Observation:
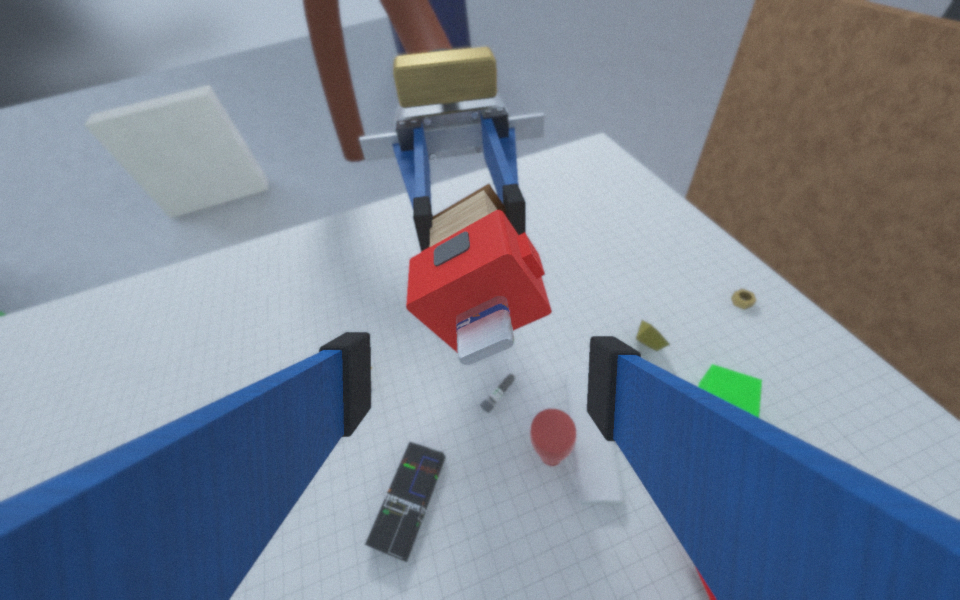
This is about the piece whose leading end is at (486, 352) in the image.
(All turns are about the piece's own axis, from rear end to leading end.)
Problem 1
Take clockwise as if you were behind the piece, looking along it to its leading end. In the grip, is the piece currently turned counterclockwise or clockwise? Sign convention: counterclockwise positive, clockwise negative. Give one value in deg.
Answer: -26

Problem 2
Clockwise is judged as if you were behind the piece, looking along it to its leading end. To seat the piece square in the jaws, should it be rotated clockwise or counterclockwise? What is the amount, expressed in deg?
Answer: Counterclockwise, 26°
